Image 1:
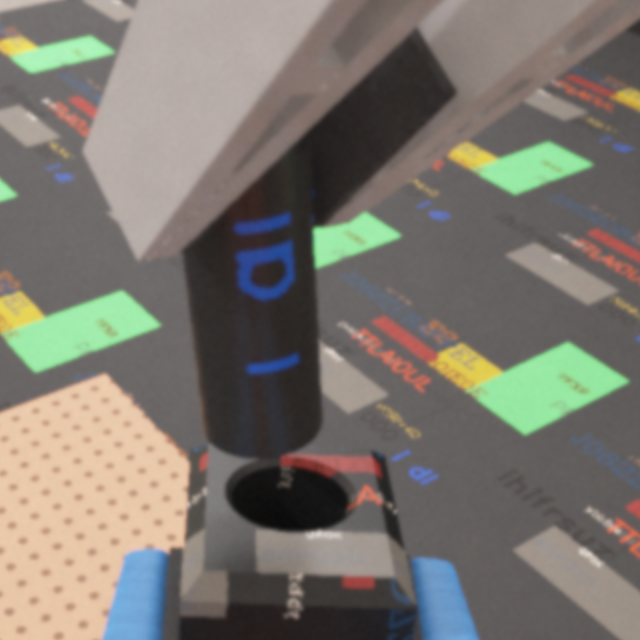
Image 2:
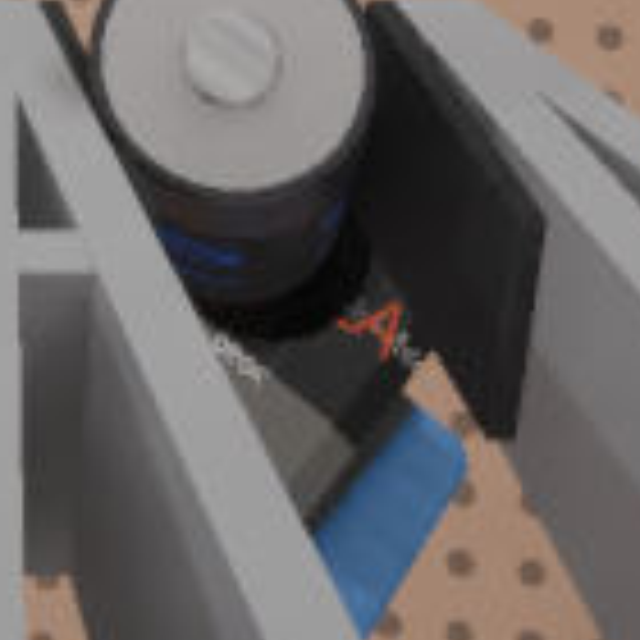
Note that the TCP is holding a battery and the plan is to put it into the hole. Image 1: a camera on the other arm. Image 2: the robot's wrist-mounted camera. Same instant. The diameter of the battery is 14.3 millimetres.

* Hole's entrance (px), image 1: (290, 492)
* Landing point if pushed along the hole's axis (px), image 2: (207, 215)
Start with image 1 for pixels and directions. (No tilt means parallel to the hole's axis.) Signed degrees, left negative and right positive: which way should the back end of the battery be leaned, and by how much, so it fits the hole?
+6°
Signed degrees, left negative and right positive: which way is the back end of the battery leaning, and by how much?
-6°
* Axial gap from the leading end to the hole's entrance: 11 mm
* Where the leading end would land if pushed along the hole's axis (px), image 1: (258, 499)
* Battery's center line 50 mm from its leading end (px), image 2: (231, 61)
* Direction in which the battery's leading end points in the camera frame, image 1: [0.08, 0.84, 0.53]
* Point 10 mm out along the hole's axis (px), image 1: (295, 423)
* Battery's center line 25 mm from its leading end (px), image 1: (247, 237)
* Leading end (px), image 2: (231, 195)
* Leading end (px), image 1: (262, 423)
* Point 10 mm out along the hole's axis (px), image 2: (294, 217)
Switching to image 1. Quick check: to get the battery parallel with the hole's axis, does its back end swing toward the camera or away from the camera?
Away
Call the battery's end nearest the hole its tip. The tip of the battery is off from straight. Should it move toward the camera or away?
toward
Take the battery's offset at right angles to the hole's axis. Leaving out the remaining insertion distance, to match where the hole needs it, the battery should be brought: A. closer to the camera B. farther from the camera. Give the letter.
B
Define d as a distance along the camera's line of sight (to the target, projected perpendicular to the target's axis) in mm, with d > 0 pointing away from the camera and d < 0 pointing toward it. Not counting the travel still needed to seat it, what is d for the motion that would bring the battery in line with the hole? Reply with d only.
2
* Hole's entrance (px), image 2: (269, 235)
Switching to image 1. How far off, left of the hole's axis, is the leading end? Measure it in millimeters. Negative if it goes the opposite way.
4
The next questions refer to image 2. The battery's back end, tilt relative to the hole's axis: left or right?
Left
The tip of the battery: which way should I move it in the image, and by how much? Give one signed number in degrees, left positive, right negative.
9°
